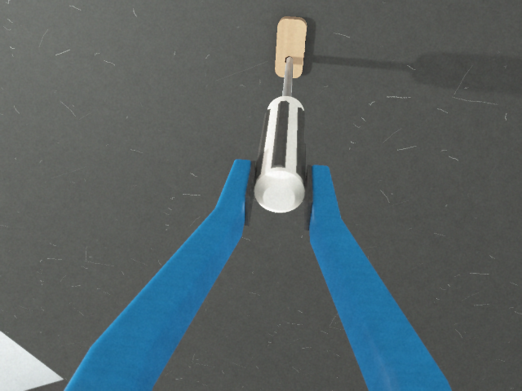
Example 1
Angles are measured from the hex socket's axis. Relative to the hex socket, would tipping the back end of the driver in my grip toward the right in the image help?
No

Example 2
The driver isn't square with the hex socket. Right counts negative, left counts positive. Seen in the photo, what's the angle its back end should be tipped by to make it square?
4°
